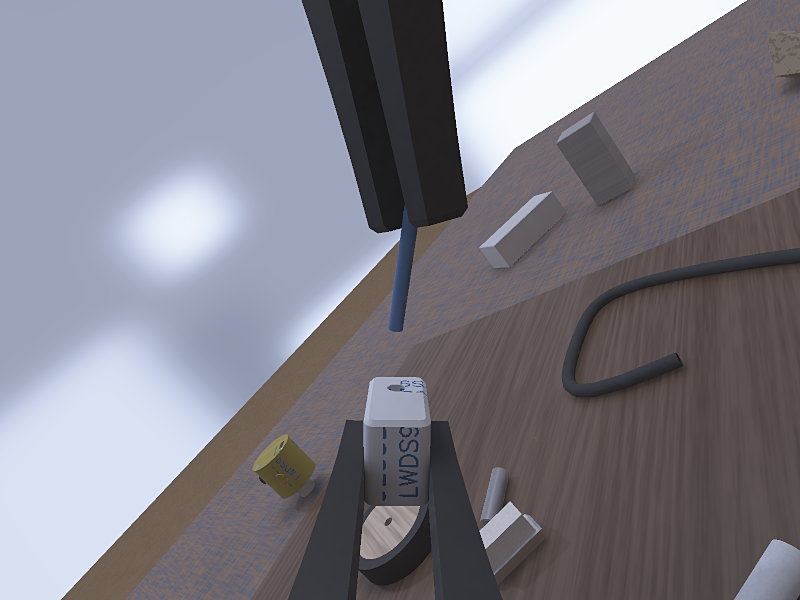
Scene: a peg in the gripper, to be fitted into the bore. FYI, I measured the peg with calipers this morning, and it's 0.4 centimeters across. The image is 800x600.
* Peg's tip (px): [395, 328]
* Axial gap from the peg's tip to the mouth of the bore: 17.4 mm
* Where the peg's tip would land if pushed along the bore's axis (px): [394, 389]

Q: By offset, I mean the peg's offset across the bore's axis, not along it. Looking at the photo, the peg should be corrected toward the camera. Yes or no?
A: No

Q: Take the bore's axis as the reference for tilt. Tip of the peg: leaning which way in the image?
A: Left

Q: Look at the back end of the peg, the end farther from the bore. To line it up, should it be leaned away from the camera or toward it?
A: Away

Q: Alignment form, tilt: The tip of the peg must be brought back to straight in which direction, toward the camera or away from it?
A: The tip must be brought back 9° toward the camera.
